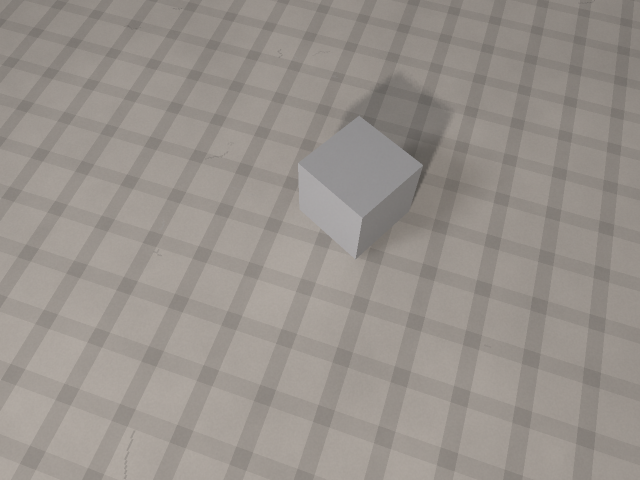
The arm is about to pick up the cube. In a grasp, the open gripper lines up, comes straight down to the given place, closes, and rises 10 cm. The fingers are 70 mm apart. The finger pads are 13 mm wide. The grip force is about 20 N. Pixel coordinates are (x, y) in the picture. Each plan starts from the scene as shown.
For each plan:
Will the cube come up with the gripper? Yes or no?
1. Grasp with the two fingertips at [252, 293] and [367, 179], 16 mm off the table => No
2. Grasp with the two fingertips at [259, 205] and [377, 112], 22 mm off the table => Yes
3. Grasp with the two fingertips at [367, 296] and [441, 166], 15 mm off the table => No
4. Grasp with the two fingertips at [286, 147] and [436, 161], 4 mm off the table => No
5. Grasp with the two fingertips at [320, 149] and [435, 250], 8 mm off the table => Yes
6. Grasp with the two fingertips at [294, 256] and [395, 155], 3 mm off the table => Yes
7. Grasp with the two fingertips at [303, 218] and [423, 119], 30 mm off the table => Yes
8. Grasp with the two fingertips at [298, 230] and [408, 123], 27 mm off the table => Yes
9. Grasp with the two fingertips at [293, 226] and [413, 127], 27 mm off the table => Yes
